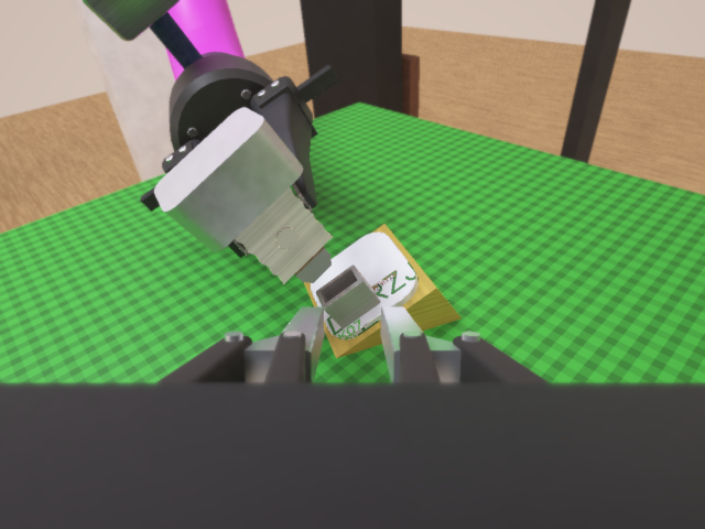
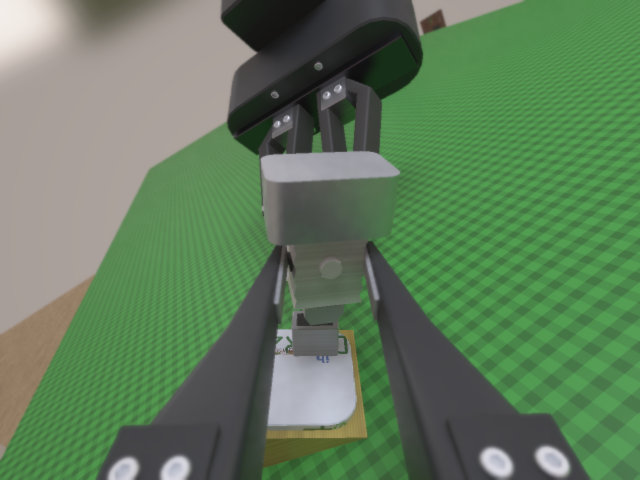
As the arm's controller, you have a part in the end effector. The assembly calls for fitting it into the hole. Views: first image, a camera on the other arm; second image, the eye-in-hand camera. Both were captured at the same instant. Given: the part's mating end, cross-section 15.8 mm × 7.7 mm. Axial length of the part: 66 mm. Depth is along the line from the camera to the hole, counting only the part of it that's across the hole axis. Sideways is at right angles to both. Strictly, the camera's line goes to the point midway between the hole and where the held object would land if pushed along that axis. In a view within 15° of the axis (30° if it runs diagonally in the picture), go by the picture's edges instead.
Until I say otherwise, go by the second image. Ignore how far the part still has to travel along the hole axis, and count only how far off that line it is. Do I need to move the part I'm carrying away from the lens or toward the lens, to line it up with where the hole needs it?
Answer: I need to move it away from the lens.

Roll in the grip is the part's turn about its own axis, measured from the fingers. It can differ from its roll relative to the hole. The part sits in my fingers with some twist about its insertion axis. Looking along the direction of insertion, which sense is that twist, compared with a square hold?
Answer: Counterclockwise

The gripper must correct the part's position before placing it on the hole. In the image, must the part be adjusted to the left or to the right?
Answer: To the left

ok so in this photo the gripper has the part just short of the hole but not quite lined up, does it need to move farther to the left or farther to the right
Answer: farther to the left

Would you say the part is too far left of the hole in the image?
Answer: No

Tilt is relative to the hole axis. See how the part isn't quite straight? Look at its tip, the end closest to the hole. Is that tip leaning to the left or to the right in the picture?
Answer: Left

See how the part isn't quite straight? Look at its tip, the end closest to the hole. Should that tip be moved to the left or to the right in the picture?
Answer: Right

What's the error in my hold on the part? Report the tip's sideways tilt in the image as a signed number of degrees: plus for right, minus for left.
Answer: -2°

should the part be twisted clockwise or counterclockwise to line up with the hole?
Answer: clockwise

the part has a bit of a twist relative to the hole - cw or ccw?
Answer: ccw

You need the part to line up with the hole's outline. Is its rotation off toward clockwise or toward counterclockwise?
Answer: It's off toward counterclockwise.
